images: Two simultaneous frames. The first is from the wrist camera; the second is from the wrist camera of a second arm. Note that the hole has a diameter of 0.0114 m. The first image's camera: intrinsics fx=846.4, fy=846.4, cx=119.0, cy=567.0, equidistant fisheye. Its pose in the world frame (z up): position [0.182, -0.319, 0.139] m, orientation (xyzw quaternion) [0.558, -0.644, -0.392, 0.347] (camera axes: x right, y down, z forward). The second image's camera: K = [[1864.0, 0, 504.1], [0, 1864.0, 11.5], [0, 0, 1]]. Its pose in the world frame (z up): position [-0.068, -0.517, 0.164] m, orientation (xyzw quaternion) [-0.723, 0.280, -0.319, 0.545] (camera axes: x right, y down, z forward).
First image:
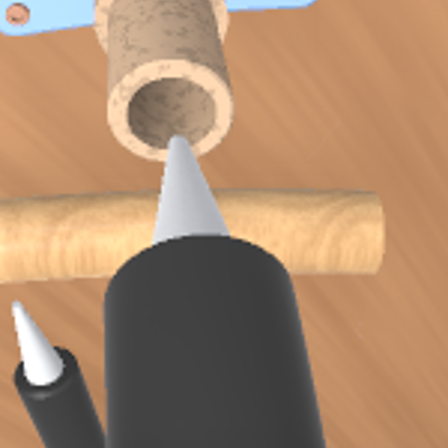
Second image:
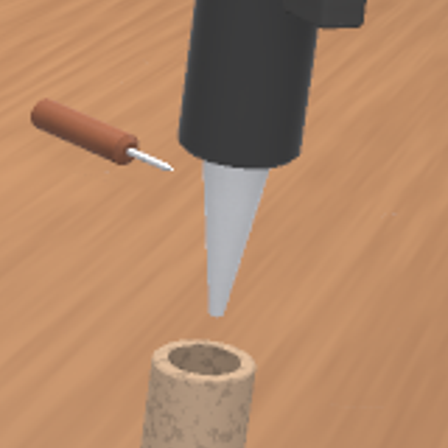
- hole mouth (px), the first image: (171,114)
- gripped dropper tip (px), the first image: (178,142)
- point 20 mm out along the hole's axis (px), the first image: (181,210)
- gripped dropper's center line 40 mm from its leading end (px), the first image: (210,403)
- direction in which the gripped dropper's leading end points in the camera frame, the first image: [-0.03, -0.90, 0.44]
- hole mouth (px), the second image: (204,359)
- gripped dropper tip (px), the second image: (216,314)
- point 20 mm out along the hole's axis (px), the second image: (220,238)
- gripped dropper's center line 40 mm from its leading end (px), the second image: (249,67)
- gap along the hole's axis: 8 mm
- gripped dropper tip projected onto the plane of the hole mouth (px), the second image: (210,360)
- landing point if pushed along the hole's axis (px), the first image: (174,109)

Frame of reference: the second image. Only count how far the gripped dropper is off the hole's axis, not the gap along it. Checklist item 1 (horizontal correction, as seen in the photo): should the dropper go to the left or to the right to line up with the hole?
Left

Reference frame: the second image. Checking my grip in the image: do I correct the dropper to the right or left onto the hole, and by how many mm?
Left, 1 mm

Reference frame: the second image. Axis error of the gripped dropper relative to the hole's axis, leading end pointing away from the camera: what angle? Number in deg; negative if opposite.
1

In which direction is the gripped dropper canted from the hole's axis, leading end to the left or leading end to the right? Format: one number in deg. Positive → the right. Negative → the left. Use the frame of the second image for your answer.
0

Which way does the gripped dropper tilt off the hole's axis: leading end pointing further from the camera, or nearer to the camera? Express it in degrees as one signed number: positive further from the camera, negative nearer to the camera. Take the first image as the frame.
-1
